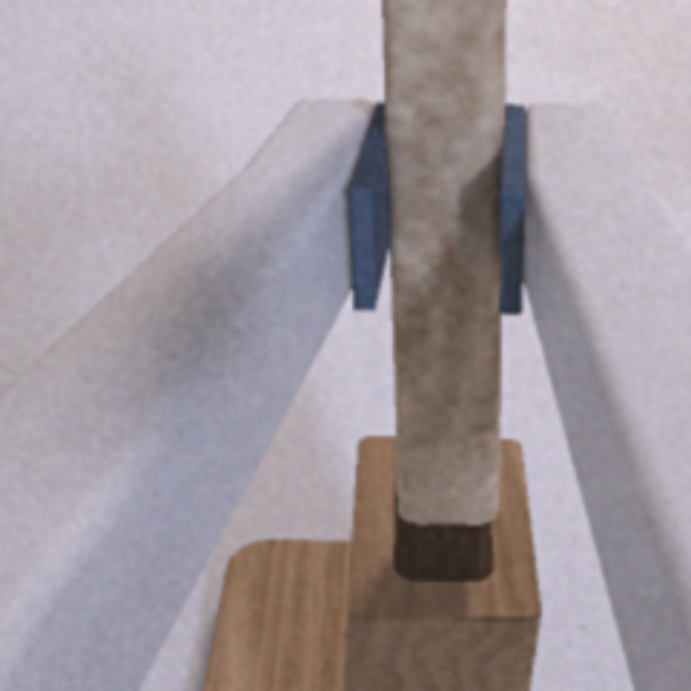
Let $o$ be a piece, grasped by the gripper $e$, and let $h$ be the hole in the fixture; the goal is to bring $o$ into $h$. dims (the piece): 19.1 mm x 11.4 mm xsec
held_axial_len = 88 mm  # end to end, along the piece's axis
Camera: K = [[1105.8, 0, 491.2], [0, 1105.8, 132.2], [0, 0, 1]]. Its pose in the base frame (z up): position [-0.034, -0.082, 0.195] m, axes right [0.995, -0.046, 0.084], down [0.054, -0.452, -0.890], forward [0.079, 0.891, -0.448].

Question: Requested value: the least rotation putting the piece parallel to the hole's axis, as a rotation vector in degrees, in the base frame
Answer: [3, 4, 0]
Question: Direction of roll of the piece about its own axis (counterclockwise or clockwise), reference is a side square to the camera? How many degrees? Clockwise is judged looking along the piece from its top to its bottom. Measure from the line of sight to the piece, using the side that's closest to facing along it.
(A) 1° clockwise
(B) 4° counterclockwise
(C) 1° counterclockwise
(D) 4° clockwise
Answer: D
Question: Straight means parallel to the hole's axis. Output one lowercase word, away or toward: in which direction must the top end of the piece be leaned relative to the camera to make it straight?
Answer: toward
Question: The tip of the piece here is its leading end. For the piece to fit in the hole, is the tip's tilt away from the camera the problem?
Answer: No
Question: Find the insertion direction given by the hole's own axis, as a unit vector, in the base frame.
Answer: [0.00, 0.00, -1.00]
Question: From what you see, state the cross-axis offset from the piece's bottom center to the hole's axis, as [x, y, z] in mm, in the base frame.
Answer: [-0.3, 4.2, 0.0]
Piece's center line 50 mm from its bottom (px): (449, 83)
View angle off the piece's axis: 49°
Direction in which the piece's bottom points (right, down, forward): [-0.01, 0.92, 0.40]
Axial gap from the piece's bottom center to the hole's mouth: 12.1 mm
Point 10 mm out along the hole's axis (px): (448, 459)
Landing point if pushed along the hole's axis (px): (445, 543)
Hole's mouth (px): (442, 518)
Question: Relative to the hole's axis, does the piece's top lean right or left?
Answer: Left
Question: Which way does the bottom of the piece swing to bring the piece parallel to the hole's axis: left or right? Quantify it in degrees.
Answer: Left, 4°
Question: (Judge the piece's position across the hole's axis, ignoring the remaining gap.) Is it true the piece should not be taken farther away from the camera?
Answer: No
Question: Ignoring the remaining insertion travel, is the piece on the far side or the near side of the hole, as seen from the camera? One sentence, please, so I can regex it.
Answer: It is on the near side.
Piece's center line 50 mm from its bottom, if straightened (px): (485, 94)
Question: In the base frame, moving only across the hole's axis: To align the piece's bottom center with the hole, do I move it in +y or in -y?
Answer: +y
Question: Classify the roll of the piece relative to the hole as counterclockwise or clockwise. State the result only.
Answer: Clockwise
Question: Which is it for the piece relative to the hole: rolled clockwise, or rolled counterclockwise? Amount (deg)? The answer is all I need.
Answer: Clockwise, 5°
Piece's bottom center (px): (452, 471)
